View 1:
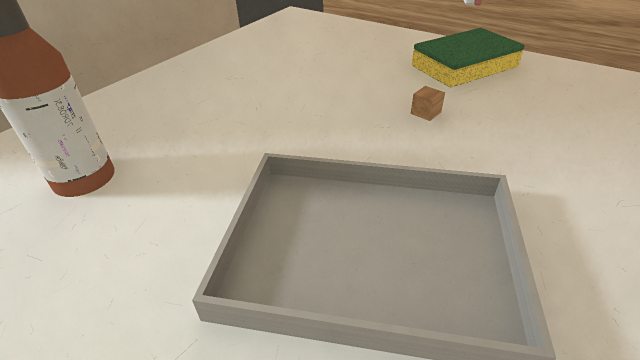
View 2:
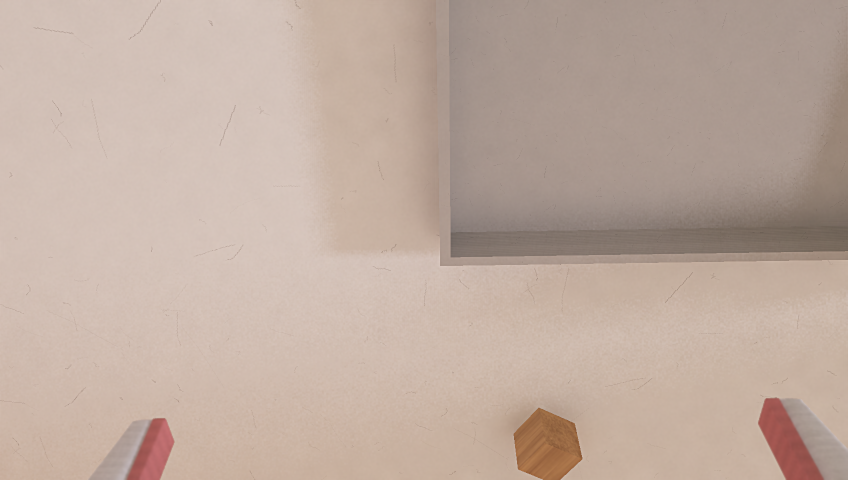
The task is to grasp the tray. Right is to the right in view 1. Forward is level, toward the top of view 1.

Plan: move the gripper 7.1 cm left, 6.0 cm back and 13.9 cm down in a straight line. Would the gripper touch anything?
Yes
